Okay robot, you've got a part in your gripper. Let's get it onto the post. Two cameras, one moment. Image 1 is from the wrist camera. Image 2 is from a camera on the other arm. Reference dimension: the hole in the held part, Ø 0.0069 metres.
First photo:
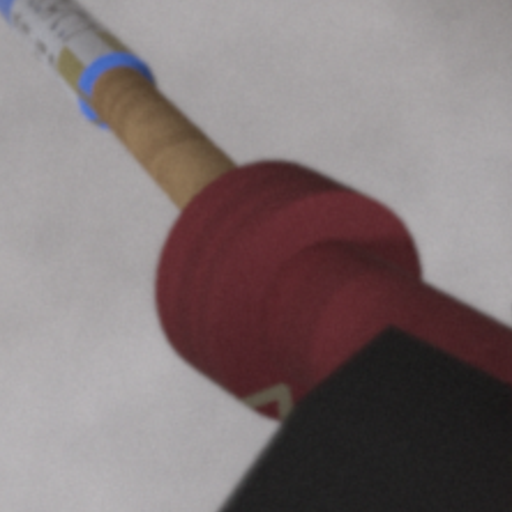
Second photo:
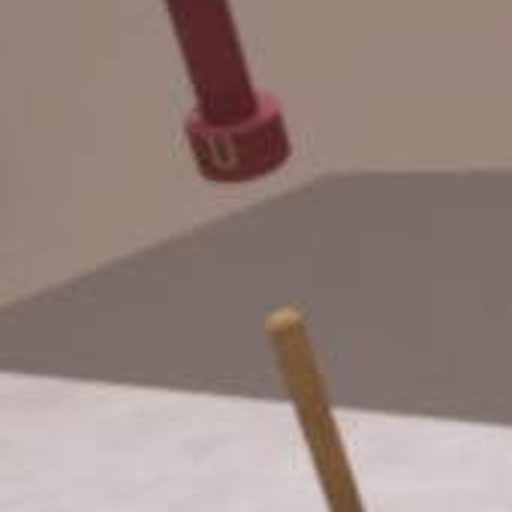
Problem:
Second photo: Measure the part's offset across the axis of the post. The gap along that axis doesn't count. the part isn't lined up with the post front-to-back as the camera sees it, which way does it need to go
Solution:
forward, toward the camera
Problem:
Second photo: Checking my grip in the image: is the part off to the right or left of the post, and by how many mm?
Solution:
Right, 2.6 mm
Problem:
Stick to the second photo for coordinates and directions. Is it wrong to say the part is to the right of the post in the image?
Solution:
No
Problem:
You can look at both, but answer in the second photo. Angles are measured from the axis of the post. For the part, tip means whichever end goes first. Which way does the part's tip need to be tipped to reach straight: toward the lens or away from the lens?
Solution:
Toward the lens, by 14.6°.
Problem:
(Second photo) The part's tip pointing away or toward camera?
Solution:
away
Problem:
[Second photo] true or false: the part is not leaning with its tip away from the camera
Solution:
false
